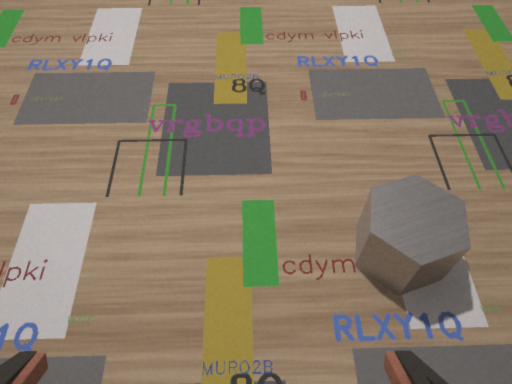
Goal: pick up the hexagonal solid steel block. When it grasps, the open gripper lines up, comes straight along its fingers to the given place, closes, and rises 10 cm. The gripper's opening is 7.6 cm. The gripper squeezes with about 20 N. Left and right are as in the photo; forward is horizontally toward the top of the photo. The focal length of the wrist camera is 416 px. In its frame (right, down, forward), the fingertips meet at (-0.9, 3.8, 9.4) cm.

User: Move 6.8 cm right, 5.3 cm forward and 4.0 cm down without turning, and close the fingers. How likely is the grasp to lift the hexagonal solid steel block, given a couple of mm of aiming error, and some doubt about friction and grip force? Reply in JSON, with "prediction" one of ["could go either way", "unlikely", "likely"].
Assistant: {"prediction": "likely"}

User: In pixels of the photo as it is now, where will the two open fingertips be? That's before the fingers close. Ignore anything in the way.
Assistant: (309, 239) and (509, 239)

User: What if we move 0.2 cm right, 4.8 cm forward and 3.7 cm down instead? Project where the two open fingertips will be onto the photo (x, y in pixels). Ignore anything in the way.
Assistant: (131, 247) and (339, 247)

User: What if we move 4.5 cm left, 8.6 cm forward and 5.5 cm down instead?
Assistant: (53, 192) and (220, 192)

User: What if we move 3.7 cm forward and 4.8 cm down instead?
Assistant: (129, 287) and (332, 286)

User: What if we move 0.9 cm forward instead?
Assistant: (59, 319) and (377, 319)
